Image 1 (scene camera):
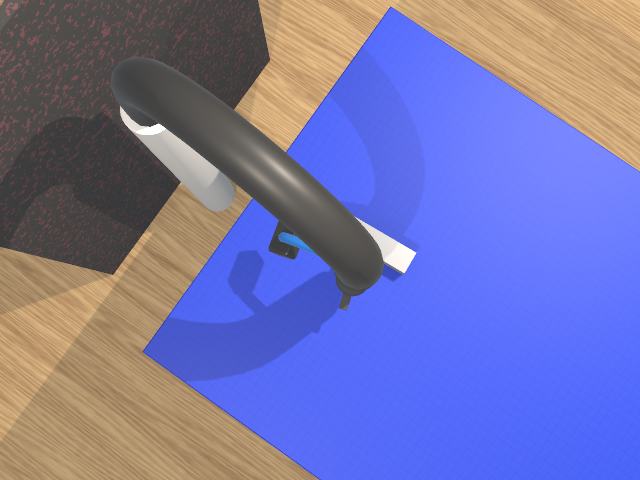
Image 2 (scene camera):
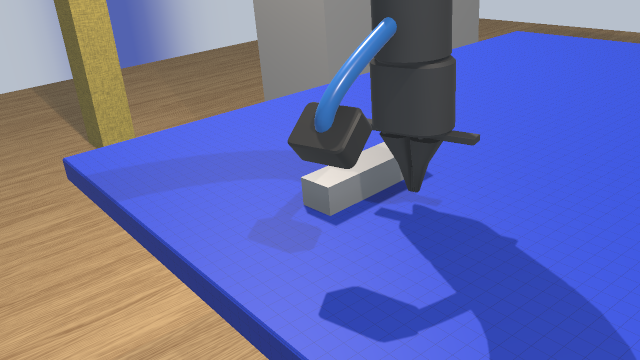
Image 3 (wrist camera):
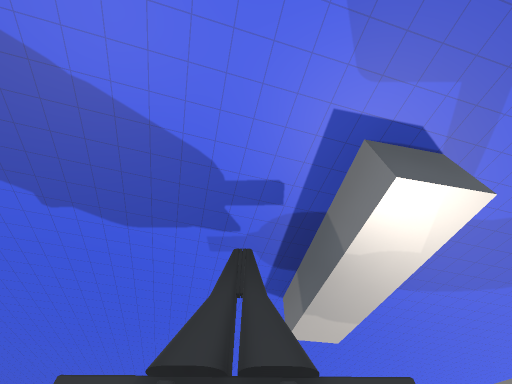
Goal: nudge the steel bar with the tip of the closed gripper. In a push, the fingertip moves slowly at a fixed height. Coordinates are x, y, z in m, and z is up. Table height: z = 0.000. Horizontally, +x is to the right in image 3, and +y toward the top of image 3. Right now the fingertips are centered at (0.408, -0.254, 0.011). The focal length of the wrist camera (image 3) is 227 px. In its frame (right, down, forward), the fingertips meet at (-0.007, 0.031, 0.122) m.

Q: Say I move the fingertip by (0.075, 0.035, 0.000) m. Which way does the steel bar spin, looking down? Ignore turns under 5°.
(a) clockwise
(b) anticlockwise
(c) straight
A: a

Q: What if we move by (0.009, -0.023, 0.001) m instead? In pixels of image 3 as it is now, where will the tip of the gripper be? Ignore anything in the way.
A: (259, 276)

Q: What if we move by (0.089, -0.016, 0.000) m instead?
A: (398, 269)

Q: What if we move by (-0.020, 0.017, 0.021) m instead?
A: (190, 264)

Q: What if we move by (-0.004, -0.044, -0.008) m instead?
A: (239, 282)

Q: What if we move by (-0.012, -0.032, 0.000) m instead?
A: (224, 283)

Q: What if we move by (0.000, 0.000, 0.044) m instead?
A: (236, 344)
